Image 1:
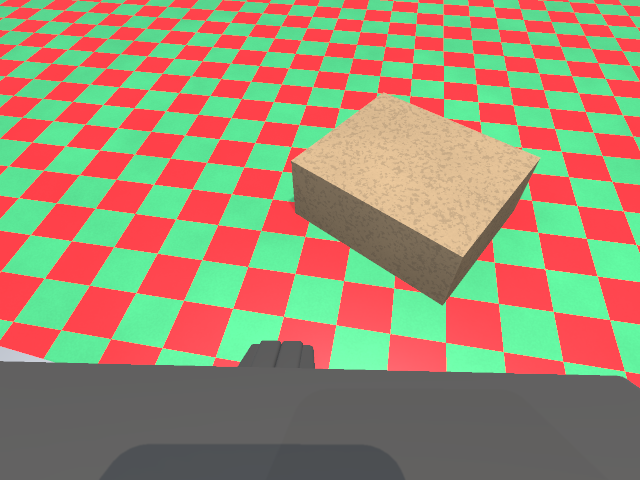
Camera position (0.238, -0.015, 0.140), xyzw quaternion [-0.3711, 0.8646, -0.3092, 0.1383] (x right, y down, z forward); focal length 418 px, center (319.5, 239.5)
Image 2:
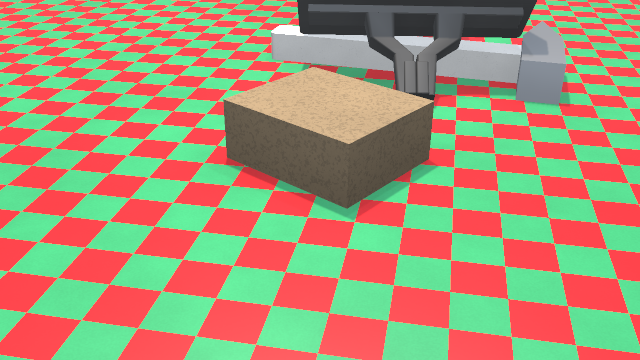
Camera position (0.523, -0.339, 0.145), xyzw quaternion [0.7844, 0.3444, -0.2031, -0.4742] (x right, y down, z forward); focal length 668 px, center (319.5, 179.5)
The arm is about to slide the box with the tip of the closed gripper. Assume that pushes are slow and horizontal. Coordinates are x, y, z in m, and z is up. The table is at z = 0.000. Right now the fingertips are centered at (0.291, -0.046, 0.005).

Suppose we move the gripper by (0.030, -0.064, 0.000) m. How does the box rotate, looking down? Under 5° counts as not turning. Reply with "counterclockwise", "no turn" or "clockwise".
clockwise

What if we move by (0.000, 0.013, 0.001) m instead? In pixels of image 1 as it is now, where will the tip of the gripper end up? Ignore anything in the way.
(251, 382)
